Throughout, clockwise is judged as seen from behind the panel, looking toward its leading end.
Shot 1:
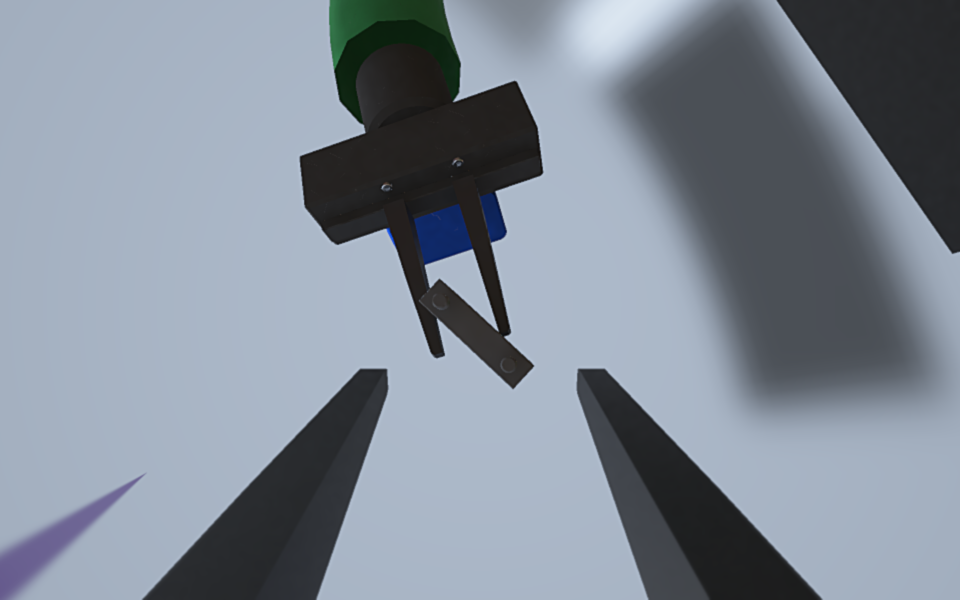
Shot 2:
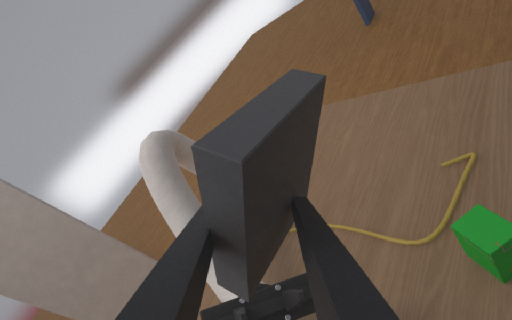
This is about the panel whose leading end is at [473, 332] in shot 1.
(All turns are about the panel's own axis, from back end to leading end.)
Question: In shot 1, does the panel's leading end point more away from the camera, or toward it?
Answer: toward
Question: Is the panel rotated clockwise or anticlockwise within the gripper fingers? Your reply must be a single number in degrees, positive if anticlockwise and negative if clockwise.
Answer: -29.3
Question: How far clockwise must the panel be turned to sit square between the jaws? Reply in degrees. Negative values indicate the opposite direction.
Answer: -29.3
